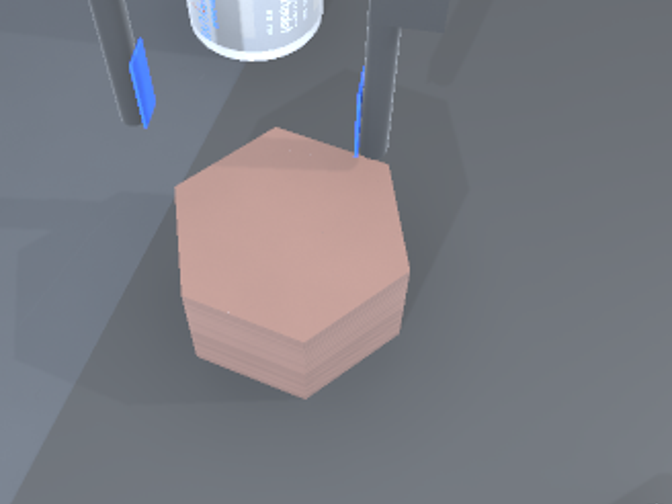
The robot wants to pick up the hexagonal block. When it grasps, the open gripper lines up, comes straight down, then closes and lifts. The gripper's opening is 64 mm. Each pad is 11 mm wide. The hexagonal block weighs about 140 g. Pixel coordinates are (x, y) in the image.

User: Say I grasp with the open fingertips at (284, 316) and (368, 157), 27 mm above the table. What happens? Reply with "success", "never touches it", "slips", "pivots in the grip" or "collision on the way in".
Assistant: collision on the way in
